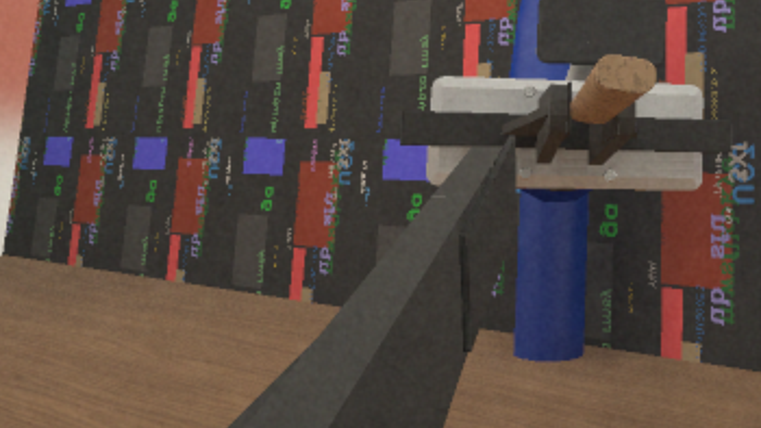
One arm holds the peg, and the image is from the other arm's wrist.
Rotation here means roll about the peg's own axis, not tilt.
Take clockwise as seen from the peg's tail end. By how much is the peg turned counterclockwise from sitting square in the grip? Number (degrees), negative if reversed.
6
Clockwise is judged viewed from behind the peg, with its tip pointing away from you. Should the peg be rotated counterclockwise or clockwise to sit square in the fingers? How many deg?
Clockwise, 6 degrees
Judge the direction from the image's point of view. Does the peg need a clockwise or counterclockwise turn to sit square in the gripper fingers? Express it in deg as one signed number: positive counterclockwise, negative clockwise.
6
